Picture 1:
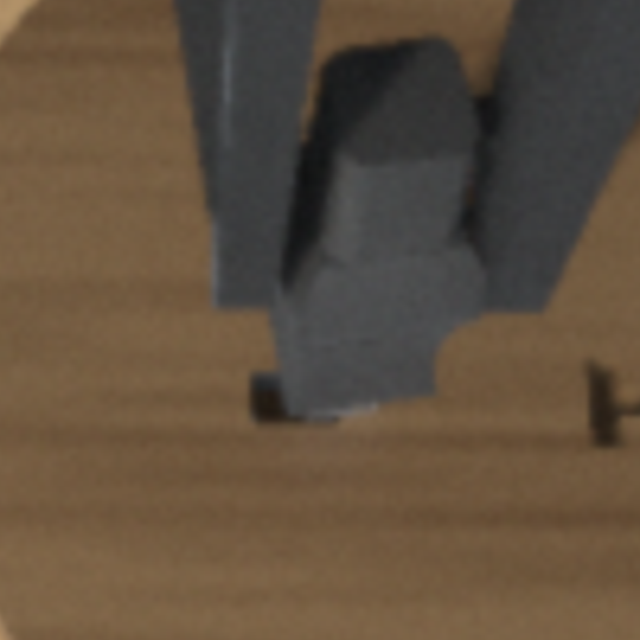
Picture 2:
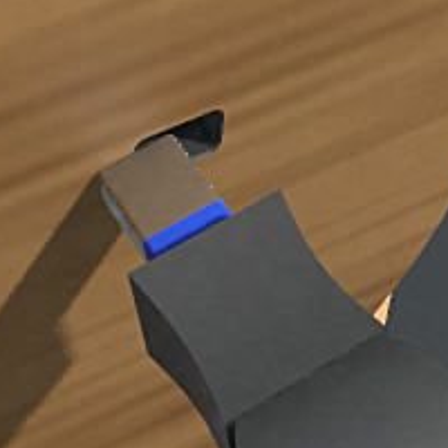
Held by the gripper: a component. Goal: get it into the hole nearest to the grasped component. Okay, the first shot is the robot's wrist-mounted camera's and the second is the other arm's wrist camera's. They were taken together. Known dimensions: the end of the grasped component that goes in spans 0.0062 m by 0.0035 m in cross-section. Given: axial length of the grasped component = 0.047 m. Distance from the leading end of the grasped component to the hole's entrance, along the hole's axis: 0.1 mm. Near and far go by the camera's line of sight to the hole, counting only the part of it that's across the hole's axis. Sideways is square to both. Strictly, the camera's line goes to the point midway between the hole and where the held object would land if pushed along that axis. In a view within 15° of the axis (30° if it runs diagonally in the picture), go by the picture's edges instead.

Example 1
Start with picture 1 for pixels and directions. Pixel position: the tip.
[338, 397]
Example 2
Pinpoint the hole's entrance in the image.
[295, 398]
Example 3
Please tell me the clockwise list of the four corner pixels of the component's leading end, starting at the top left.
[296, 382], [372, 371], [381, 411], [304, 422]
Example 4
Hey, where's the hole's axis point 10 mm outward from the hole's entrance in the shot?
[304, 346]
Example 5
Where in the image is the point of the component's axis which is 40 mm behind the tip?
[390, 154]
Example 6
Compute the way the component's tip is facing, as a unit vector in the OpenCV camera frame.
[-0.05, 0.37, 0.93]
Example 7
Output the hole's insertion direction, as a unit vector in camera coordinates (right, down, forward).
[-0.05, 0.37, 0.93]
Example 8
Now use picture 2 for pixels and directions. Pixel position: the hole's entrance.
[178, 146]
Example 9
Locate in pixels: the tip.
[137, 165]
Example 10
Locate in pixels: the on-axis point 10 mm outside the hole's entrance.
[252, 247]
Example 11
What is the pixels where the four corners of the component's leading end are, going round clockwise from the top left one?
[95, 171], [172, 130], [177, 159], [102, 200]
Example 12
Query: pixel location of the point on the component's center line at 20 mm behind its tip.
[291, 386]
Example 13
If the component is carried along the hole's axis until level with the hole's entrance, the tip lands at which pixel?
[136, 164]
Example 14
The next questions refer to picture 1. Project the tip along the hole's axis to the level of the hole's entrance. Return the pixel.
[338, 397]
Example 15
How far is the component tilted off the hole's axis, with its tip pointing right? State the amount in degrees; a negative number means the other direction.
0
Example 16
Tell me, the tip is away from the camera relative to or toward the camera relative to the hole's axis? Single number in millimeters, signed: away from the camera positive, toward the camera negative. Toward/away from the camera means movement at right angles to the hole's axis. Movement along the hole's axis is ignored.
0.7
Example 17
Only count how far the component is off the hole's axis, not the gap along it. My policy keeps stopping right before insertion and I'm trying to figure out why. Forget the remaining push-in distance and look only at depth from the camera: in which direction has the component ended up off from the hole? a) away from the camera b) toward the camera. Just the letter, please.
a
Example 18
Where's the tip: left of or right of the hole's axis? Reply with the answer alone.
right
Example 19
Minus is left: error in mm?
3.4 mm
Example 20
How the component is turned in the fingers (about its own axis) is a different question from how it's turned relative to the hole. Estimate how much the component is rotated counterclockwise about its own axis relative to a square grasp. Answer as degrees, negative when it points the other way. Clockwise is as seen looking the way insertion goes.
10
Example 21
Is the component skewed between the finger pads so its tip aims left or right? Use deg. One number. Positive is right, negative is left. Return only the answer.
0
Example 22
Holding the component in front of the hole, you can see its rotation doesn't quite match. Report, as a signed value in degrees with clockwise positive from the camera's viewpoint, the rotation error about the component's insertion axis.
-10 degrees
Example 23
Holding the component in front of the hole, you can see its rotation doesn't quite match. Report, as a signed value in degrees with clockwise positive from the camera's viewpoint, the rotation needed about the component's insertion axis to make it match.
+10 degrees
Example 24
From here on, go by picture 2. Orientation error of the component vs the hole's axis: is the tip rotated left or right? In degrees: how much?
0 deg
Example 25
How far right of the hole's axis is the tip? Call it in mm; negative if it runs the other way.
-3.2
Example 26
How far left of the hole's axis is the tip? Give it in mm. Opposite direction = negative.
3.2
